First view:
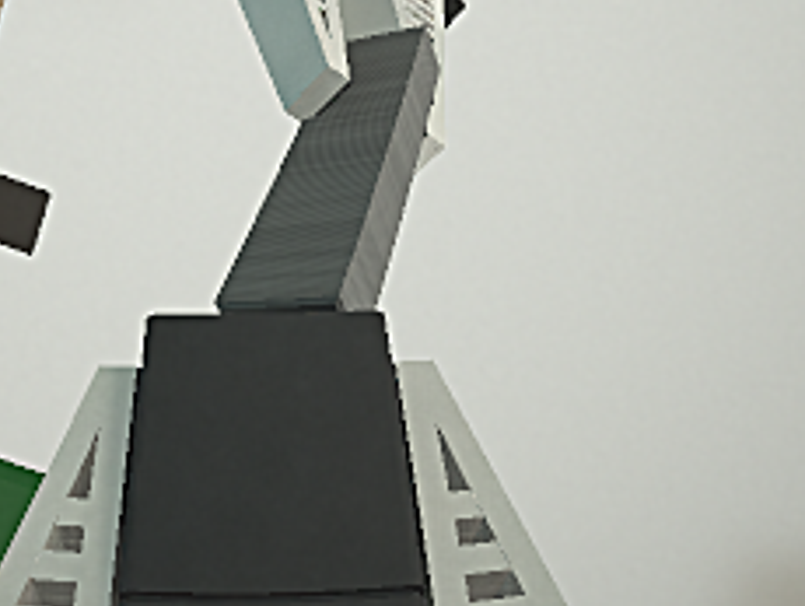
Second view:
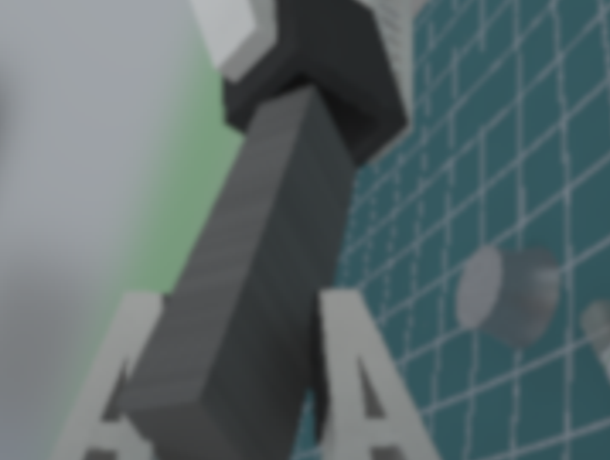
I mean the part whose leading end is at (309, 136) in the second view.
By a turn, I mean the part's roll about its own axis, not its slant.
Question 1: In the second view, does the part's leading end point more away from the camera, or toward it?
away

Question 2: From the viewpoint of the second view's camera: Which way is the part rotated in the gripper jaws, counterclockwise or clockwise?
counterclockwise

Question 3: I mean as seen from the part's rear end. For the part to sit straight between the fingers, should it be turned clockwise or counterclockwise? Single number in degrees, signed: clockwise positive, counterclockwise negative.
27

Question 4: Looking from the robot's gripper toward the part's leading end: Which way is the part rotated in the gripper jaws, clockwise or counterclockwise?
counterclockwise
